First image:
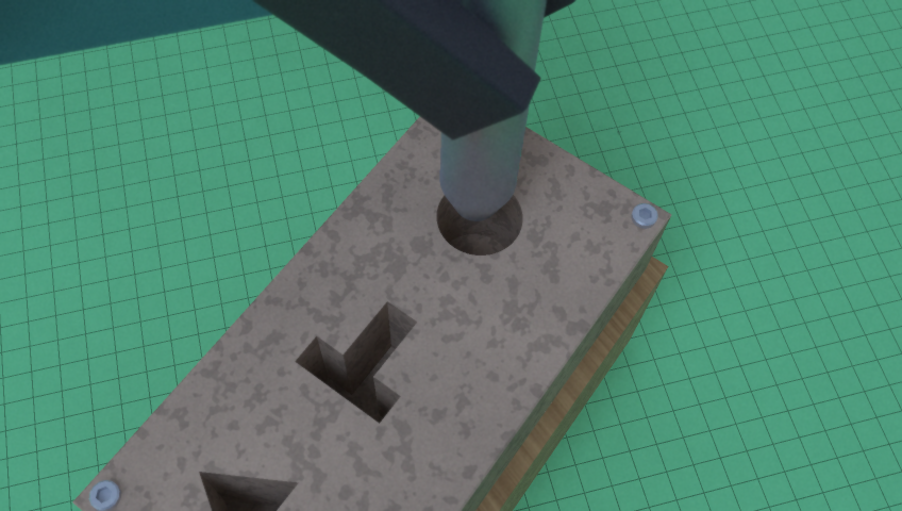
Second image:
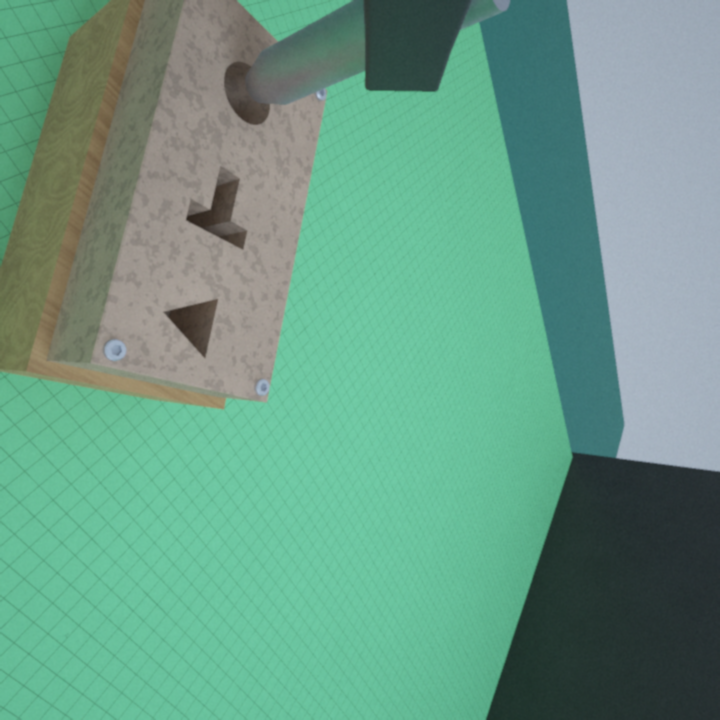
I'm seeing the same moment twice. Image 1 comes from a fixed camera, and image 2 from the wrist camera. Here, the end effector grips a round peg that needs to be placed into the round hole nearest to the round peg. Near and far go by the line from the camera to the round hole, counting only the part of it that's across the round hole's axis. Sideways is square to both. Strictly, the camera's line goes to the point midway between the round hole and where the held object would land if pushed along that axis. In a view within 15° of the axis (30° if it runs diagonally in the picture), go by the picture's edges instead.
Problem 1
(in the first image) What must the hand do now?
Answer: It's lined up and straight, so guide it straight in.
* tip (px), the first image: (476, 202)
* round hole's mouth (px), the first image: (479, 216)
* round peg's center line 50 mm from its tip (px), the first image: (487, 83)
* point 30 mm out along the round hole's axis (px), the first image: (486, 155)
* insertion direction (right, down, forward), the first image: [-0.02, 0.45, 0.89]
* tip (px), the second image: (256, 87)
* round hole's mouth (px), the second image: (248, 93)
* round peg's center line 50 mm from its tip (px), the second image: (360, 36)
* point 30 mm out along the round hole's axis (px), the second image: (303, 67)
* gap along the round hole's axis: 6.8 mm
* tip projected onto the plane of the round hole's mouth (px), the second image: (245, 92)
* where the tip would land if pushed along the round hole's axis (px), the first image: (474, 215)
